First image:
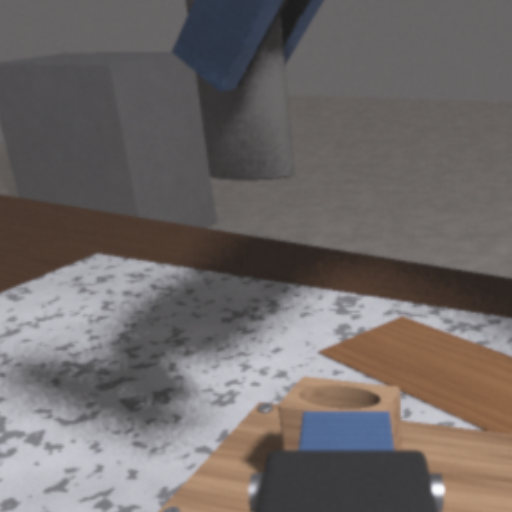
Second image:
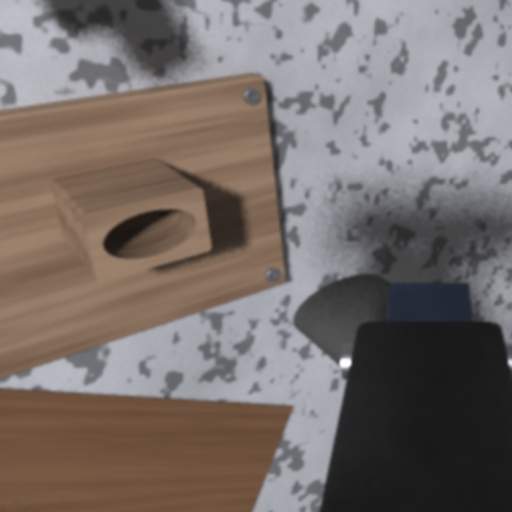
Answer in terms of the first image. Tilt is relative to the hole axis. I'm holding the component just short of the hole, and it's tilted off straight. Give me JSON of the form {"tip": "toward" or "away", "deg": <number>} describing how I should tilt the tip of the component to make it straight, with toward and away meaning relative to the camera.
{"tip": "away", "deg": 2.3}

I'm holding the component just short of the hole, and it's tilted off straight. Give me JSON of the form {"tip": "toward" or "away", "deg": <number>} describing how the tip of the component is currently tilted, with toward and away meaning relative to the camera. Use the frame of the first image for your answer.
{"tip": "toward", "deg": 2.3}

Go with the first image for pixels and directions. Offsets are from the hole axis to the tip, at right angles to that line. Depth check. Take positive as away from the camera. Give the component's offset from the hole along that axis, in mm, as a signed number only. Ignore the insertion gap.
+9.3

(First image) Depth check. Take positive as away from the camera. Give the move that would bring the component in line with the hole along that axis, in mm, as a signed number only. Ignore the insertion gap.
-9.3

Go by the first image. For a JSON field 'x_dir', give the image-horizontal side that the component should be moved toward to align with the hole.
right

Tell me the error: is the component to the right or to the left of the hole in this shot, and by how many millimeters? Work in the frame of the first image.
To the left, 17.7 millimeters

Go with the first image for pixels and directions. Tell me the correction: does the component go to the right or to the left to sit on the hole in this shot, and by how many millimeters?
To the right, 17.7 millimeters
